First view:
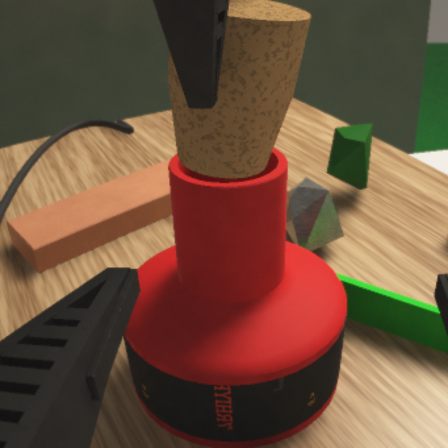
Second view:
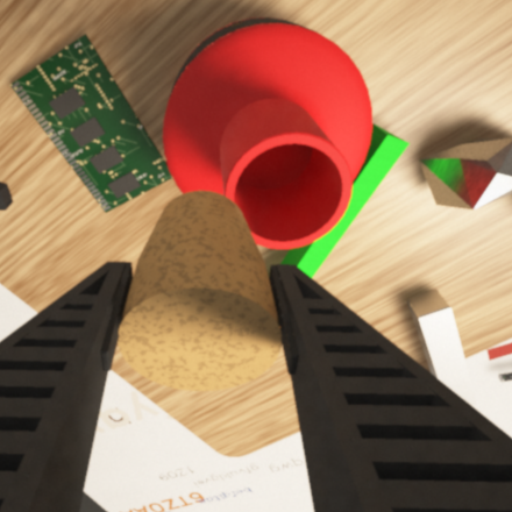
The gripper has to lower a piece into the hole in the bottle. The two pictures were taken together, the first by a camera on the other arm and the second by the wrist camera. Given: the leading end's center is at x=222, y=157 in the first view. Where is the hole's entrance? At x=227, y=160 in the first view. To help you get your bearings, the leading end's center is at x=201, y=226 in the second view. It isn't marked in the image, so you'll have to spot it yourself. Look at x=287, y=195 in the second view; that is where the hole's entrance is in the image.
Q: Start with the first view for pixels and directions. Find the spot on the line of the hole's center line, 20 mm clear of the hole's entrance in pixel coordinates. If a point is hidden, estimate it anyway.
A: x=226, y=92

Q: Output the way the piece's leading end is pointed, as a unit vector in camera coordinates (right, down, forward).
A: [-0.15, 0.82, 0.54]

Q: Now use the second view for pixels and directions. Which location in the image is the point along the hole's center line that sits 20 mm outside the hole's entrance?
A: x=302, y=233

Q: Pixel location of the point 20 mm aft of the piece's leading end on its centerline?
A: x=200, y=283

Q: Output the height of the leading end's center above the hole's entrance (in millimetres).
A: 11

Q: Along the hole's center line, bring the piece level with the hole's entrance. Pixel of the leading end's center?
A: x=202, y=207

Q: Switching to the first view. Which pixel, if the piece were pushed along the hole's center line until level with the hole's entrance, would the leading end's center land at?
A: x=223, y=198

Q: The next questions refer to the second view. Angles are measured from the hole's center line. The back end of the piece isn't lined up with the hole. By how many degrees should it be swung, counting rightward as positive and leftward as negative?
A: +2°

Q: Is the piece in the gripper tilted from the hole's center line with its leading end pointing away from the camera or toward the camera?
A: toward
